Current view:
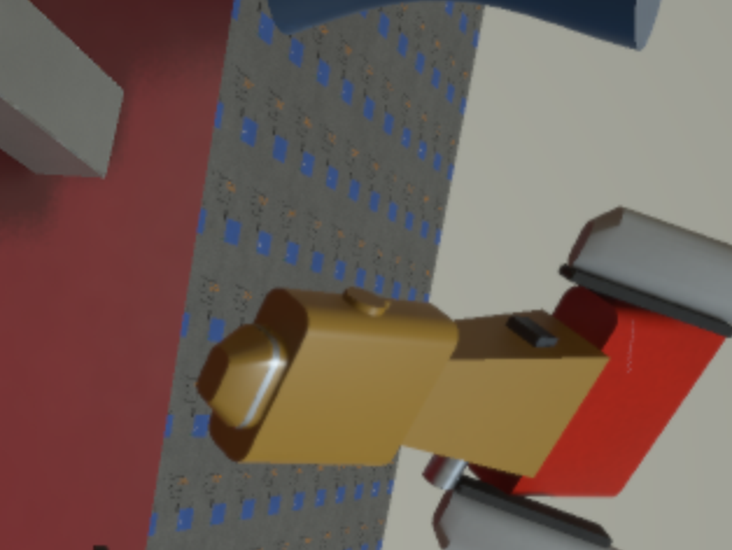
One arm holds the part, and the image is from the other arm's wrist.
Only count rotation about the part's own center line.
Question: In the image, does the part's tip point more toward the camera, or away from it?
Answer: toward
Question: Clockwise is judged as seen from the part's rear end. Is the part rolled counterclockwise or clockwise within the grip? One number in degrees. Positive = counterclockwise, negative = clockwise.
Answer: 8
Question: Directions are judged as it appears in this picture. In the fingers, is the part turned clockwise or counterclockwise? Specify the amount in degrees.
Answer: clockwise, 8 degrees
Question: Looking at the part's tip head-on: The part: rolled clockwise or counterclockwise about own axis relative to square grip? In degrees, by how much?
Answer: clockwise, 8 degrees
